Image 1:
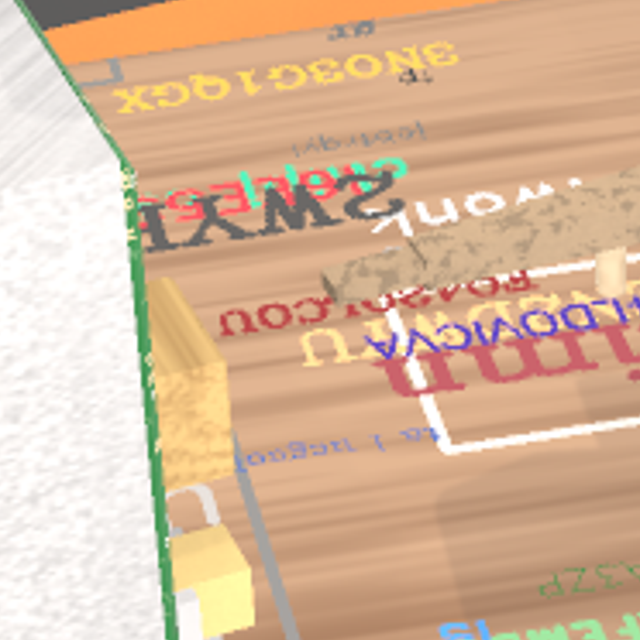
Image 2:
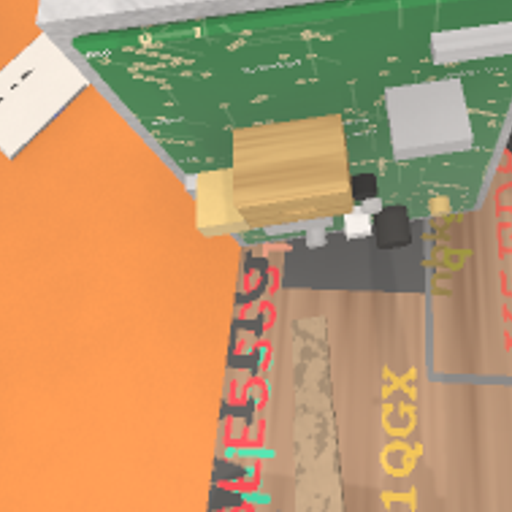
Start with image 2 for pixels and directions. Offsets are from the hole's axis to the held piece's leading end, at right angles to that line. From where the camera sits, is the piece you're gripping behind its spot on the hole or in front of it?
In front
